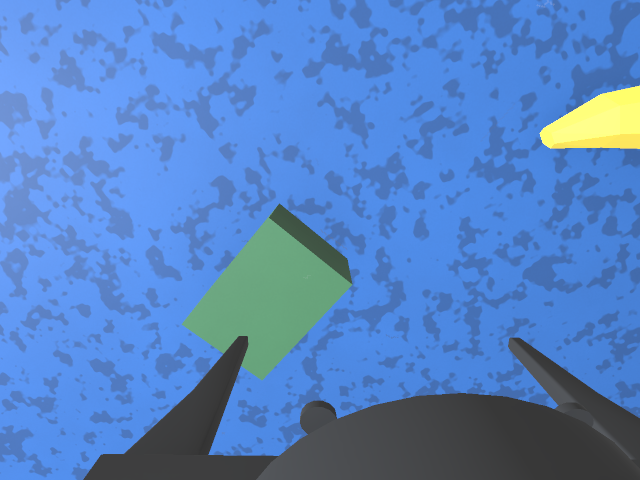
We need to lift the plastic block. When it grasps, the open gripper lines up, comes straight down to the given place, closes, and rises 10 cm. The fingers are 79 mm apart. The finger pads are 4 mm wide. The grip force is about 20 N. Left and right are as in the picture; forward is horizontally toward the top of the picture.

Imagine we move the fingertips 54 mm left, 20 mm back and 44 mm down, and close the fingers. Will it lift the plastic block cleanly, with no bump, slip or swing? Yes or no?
No
